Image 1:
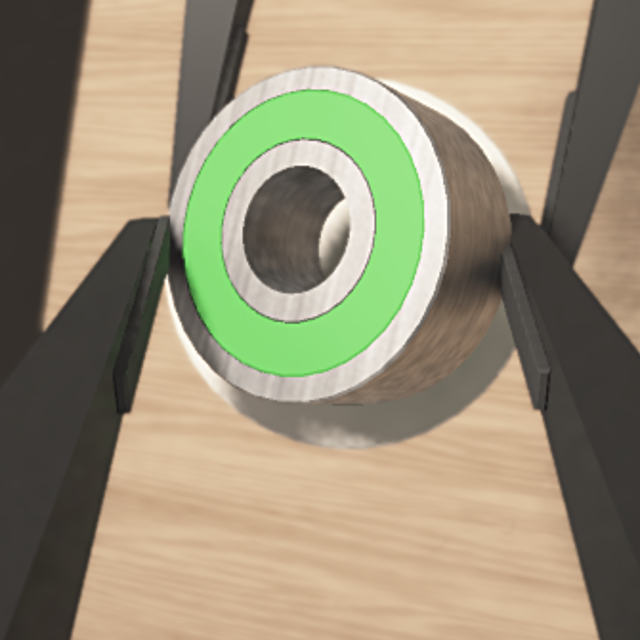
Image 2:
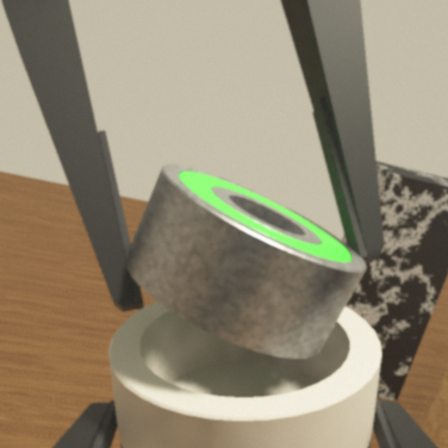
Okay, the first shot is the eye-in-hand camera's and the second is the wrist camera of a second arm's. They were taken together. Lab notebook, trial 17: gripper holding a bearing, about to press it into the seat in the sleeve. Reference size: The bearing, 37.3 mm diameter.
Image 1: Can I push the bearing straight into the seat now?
No. Tilt the bearing's tail end 26.1° to the right, pivoting on its leading end. Shift the bearing 3 mm to the left. Then guide it straight in.
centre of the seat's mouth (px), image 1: [347, 254]
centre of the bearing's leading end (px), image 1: [368, 246]
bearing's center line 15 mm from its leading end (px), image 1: [300, 230]
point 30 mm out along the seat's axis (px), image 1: [324, 215]
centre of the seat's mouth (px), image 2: [245, 339]
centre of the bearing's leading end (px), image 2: [227, 299]
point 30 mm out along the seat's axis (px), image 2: [244, 173]
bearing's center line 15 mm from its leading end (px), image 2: [264, 221]
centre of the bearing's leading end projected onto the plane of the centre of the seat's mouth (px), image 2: [227, 340]
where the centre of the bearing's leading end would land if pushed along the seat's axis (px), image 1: [371, 255]
